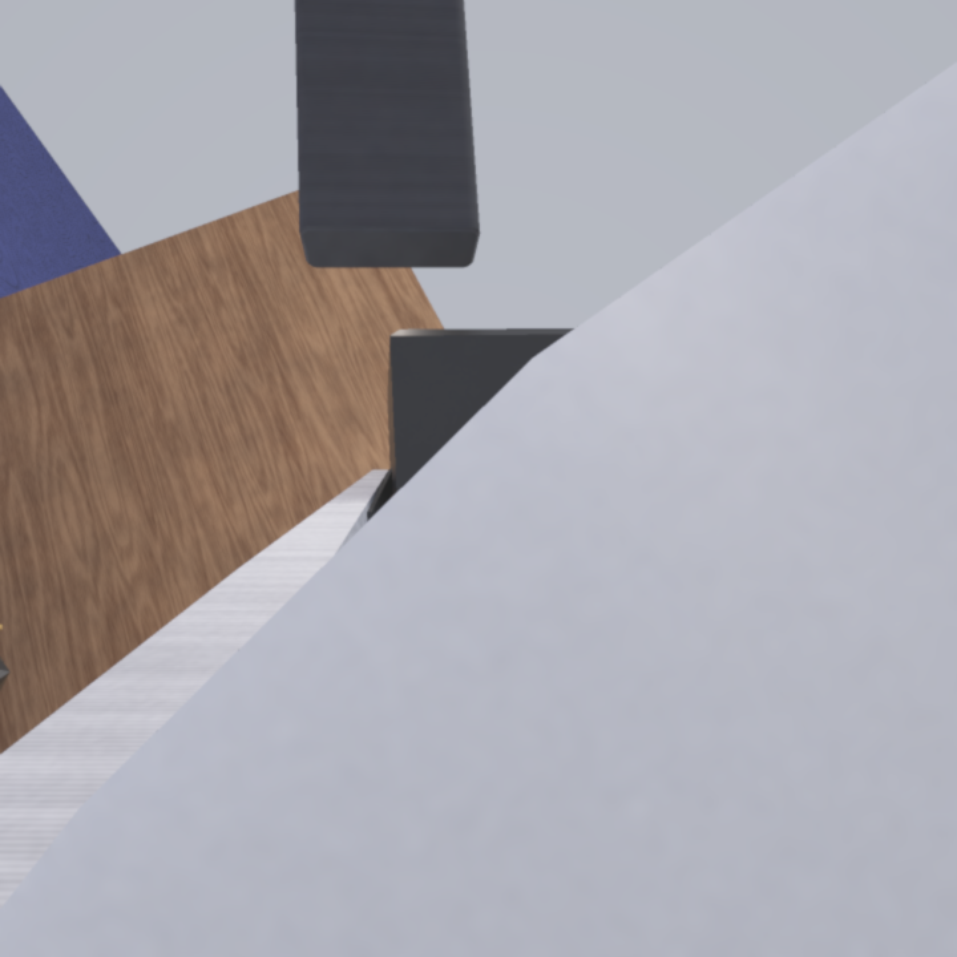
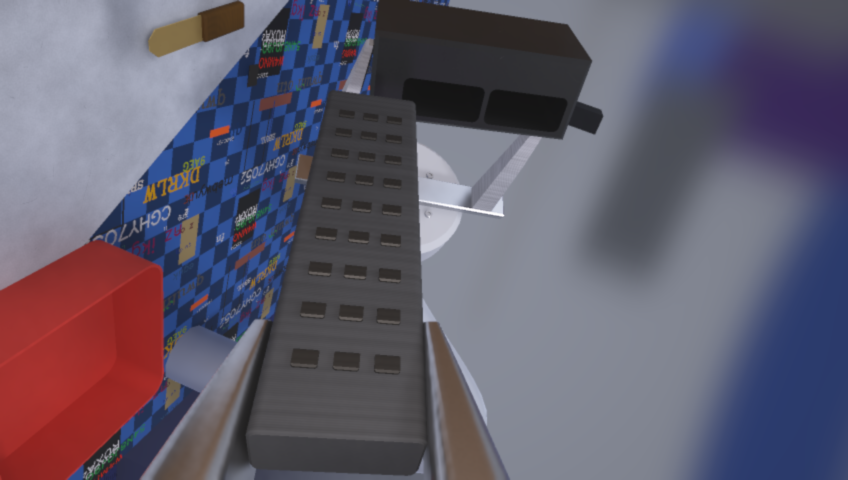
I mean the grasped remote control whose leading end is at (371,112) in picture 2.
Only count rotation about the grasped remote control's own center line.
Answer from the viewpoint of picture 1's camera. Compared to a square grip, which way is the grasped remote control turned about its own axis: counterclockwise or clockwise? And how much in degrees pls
6° counterclockwise
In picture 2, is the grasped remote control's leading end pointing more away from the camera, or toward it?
away
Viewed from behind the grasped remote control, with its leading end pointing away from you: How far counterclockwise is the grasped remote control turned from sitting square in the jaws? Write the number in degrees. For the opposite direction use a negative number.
-6
